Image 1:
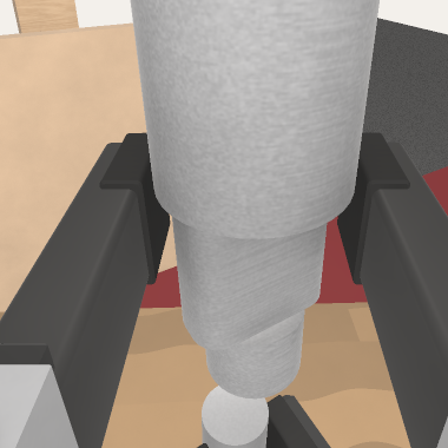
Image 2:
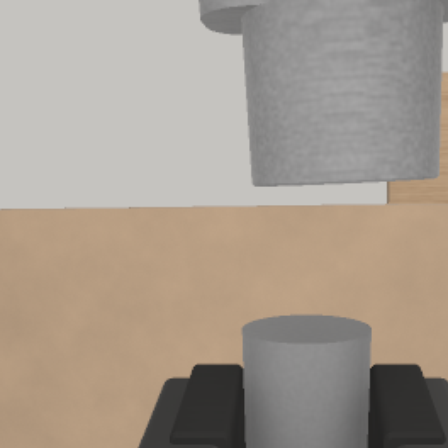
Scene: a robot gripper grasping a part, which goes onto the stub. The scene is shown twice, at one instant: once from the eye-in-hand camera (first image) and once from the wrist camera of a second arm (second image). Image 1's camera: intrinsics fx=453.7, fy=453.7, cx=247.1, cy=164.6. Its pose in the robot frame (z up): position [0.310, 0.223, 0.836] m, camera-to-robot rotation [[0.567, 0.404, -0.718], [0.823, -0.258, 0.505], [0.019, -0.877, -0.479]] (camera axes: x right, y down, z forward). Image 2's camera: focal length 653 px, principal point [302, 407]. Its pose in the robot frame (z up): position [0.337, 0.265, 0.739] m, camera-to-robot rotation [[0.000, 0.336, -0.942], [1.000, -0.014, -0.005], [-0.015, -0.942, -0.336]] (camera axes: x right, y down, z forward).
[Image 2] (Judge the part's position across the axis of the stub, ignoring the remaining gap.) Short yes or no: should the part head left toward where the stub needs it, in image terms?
Yes
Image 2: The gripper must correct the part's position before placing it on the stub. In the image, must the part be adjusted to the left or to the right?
To the left
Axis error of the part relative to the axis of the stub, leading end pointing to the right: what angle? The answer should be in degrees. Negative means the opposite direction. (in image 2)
2
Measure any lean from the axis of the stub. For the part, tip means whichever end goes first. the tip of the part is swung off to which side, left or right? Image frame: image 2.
right
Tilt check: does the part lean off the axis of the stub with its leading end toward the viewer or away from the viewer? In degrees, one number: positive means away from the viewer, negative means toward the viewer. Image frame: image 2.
0
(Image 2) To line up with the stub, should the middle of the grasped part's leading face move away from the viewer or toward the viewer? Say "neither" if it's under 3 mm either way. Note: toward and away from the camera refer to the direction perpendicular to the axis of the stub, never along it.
neither
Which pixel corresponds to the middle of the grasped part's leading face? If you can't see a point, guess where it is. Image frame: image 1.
[253, 355]
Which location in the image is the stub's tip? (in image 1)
[235, 411]
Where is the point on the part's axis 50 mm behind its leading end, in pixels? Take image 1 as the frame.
[253, 191]
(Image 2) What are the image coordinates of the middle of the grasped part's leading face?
[344, 182]
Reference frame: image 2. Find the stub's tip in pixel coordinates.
[306, 328]
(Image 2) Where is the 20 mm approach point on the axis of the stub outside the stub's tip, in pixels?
[307, 177]
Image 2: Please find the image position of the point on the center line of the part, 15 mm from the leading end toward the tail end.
[342, 52]
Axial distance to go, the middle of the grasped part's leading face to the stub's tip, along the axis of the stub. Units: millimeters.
19.4 mm
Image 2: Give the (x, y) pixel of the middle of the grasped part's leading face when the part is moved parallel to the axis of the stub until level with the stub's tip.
[341, 328]
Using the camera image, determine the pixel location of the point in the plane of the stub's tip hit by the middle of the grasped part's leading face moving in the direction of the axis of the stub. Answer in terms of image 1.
[250, 403]
